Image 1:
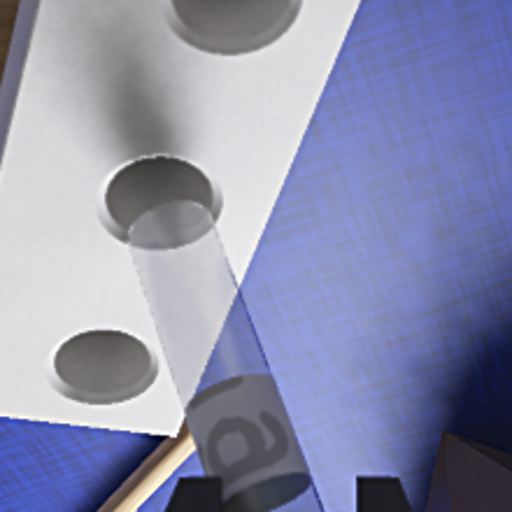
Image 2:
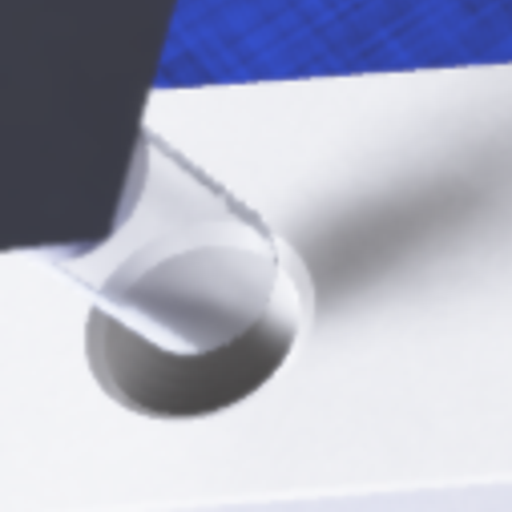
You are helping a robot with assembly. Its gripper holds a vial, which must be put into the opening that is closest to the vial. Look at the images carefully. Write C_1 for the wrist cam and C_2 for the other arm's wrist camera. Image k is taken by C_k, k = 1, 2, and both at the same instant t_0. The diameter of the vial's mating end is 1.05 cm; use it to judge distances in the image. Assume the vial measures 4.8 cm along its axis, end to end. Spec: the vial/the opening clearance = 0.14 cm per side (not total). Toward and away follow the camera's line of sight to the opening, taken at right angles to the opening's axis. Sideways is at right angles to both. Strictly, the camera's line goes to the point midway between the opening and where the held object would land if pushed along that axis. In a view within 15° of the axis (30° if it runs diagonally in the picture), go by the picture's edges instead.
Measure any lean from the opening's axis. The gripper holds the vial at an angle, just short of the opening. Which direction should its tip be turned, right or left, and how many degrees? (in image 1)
Right, 14 degrees

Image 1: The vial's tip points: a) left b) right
a

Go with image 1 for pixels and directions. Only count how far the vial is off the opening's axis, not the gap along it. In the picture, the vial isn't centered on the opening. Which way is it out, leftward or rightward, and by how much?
Rightward, 0.8 mm

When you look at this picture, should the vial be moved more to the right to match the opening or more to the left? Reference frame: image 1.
left

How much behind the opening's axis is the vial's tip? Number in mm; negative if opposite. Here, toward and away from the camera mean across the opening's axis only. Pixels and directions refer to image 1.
-1.3

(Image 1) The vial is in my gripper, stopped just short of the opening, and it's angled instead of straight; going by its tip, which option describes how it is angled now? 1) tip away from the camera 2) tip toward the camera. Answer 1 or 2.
2

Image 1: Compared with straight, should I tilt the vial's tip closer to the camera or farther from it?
Farther from the camera.
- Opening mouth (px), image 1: (159, 204)
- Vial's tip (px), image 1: (167, 224)
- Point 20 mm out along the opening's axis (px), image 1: (165, 323)
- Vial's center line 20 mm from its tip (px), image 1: (220, 370)
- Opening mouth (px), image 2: (199, 318)
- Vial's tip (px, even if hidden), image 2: (208, 277)
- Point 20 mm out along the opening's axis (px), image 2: (146, 140)
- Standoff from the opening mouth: 5.2 mm
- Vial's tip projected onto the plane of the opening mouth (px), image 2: (221, 322)
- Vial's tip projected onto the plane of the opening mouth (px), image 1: (166, 195)

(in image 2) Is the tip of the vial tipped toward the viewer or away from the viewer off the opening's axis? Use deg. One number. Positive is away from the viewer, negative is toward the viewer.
14

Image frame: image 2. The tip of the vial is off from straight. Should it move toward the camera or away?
toward
